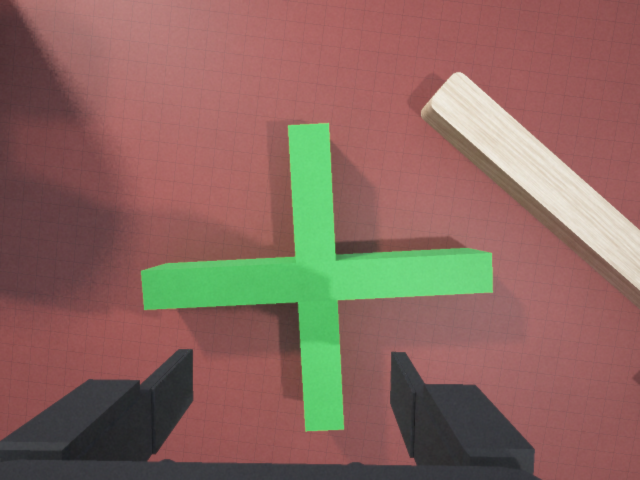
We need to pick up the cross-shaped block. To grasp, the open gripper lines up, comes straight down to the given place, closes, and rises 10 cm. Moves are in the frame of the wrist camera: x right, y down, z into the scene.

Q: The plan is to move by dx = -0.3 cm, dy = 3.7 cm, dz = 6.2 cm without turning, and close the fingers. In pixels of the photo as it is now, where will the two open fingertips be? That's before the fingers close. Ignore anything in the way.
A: (228, 398) and (362, 400)

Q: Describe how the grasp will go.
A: It's held firmly, and lifts cleanly.

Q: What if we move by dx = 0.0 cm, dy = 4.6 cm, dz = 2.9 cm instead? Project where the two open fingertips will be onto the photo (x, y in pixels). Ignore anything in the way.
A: (216, 452) and (377, 455)

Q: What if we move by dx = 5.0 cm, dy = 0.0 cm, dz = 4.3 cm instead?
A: (325, 341) and (474, 343)

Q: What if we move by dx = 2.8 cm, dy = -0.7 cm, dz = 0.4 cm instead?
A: (271, 352) and (462, 354)

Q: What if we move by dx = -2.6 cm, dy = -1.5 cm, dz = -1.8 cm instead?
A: (90, 349) and (318, 352)

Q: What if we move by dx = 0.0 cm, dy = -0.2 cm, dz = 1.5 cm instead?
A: (206, 356) and (383, 359)

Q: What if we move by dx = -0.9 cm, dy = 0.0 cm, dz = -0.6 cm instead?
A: (161, 381) and (368, 384)

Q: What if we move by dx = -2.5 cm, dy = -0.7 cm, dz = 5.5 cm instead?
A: (182, 322) and (321, 324)
